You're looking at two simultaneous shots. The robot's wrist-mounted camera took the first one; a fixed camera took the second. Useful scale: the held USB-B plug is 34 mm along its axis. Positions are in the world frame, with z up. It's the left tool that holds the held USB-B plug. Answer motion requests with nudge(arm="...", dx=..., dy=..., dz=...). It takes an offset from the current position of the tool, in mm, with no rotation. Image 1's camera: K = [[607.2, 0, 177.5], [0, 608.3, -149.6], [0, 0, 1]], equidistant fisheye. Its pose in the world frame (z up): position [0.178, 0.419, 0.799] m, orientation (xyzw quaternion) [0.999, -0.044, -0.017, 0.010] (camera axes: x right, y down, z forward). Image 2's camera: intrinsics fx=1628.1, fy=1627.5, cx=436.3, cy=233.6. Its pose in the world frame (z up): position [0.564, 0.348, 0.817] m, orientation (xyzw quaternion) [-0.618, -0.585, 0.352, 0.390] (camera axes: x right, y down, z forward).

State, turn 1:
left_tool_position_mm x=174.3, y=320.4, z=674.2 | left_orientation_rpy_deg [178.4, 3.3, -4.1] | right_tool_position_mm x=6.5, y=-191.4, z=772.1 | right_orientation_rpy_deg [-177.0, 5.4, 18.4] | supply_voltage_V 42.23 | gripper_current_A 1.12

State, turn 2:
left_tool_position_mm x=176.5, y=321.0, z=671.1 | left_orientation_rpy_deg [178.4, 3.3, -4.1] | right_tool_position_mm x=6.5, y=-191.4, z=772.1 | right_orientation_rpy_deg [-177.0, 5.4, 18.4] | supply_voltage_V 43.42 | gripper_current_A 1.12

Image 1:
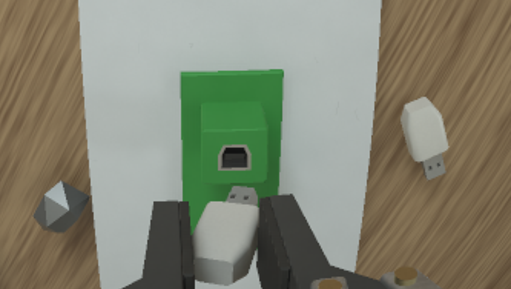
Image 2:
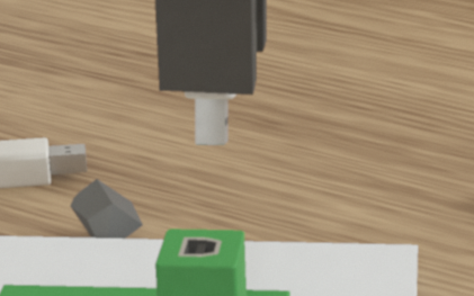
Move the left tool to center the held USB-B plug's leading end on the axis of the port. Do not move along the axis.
nudge(arm="left", dx=-1.1, dy=-4.2, dz=0.0)
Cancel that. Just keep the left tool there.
nudge(arm="left", dx=0.0, dy=0.0, dz=0.0)
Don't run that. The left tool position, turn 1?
x=174.3, y=320.4, z=674.2
